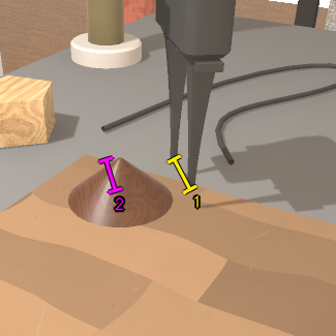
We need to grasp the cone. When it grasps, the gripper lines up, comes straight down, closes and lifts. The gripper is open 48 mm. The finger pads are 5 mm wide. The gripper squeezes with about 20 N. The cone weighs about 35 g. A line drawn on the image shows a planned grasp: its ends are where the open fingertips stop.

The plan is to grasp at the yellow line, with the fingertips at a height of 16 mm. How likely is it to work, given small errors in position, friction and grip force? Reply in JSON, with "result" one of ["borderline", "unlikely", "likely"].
{"result": "unlikely"}
